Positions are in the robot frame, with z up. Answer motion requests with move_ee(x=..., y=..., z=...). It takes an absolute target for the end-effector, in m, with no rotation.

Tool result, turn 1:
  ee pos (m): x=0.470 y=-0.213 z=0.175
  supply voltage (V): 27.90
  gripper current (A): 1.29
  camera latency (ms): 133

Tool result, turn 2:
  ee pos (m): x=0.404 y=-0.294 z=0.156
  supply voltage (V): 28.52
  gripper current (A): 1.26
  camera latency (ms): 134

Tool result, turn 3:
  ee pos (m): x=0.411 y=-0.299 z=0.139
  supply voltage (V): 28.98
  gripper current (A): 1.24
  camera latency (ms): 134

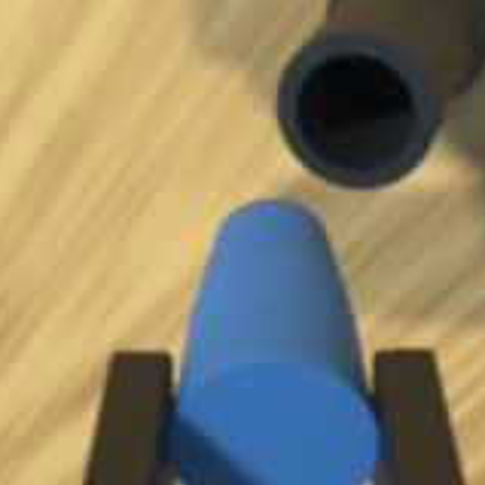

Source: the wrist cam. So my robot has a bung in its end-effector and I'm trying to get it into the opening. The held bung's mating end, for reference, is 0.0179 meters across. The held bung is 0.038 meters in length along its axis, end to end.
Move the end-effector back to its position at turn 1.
move_ee(x=0.470, y=-0.213, z=0.175)
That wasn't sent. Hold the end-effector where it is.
move_ee(x=0.411, y=-0.299, z=0.139)
